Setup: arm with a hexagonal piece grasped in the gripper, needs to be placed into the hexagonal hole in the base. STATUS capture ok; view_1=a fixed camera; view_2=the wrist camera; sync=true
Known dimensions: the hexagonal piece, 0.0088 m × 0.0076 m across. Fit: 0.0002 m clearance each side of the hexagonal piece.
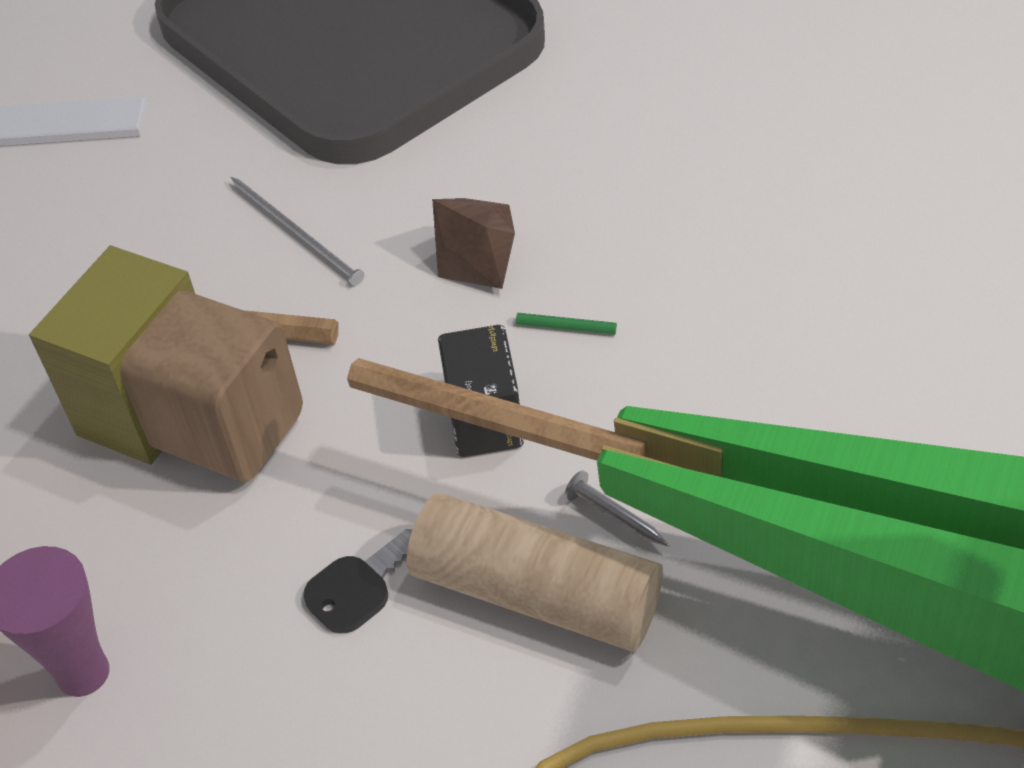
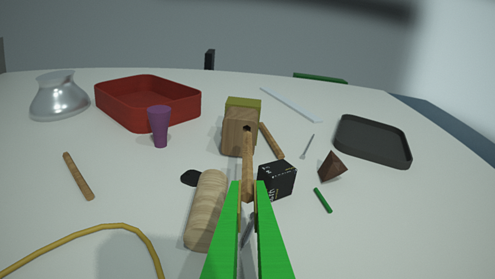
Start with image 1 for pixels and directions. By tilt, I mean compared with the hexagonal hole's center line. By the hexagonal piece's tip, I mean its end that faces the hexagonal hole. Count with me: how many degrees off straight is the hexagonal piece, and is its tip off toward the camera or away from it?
2 degrees, toward the camera.

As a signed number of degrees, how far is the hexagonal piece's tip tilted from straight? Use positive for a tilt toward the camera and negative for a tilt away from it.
+2°

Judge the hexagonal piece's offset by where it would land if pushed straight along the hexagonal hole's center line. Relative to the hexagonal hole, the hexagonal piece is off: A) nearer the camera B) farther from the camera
A

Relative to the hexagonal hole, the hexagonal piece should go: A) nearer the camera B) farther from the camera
B

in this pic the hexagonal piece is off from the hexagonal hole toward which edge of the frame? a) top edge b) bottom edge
a

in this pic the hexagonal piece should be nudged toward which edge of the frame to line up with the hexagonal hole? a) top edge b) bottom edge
b

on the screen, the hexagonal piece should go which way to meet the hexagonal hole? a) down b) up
a

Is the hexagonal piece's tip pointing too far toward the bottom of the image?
Yes

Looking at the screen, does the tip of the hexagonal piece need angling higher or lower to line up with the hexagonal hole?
Higher
